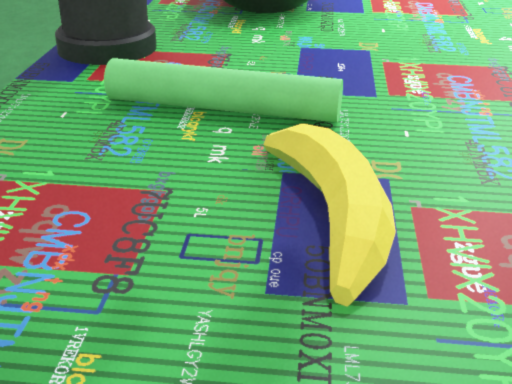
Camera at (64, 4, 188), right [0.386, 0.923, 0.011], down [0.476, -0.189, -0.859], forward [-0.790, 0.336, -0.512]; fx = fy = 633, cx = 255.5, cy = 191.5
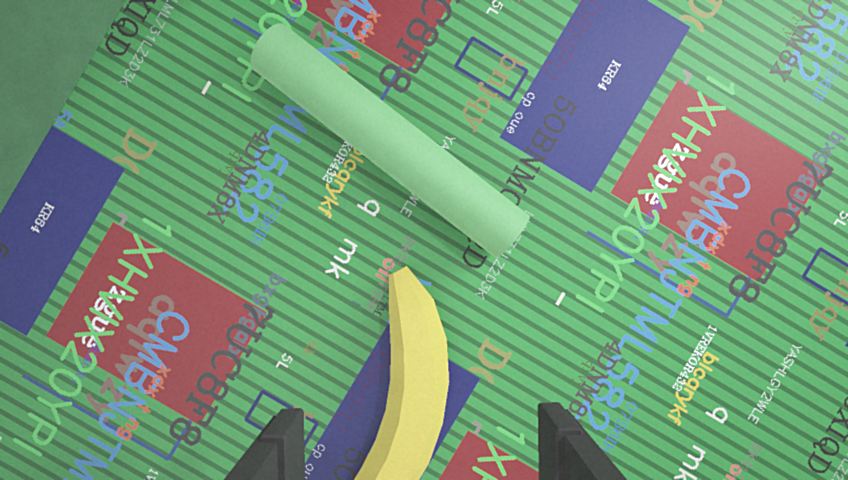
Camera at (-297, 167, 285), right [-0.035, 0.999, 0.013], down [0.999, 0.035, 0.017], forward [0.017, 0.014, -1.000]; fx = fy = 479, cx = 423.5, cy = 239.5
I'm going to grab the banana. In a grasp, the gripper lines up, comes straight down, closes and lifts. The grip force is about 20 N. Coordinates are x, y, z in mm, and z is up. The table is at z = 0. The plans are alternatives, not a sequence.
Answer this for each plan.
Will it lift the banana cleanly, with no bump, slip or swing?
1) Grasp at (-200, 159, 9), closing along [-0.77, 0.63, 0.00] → No
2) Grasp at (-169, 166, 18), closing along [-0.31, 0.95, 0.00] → No
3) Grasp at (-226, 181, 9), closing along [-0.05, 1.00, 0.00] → Yes
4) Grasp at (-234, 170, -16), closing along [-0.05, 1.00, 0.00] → No
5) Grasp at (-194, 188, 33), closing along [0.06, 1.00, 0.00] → No
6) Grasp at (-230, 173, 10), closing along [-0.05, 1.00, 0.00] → Yes
